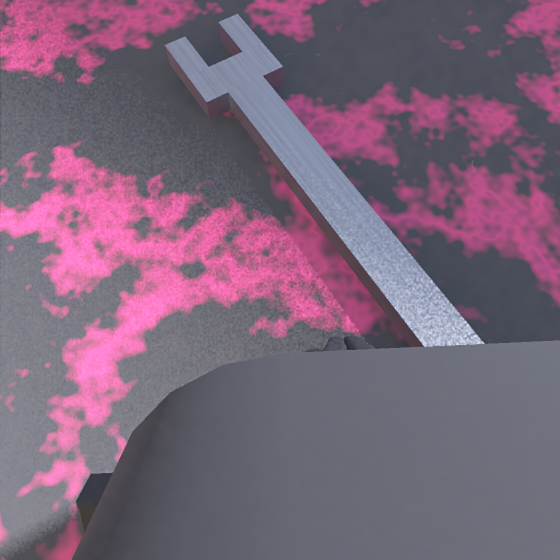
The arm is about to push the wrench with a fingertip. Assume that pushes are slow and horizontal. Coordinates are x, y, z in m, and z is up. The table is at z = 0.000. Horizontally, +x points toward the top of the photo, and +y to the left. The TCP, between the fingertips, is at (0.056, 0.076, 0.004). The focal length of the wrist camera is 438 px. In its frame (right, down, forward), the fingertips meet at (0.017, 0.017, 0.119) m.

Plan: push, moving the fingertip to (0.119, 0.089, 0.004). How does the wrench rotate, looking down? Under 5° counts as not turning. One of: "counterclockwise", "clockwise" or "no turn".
no turn
